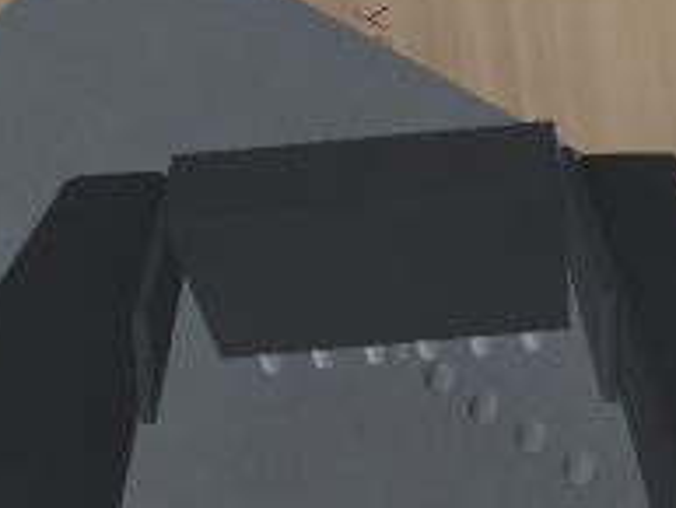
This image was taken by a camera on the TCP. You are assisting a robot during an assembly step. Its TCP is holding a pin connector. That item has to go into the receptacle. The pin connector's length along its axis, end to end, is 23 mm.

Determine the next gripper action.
Swing the pin connector's tail end 5 degrees right, pivoting on its leading end. Twist it 35 degrees clockwise, as seen from its tail end. Move the pin connector 0.40 cm right and 0.14 cm closer to the camera. Then guide it straight in.

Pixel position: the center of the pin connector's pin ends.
(403, 351)

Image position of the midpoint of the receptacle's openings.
(461, 391)

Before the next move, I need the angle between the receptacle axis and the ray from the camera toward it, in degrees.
22 degrees

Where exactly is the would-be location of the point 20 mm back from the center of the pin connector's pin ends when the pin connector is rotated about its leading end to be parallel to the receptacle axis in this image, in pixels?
(402, 196)

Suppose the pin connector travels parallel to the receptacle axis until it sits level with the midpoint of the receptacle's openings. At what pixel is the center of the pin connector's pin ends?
(403, 366)

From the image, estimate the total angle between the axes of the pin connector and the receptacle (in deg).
6 degrees
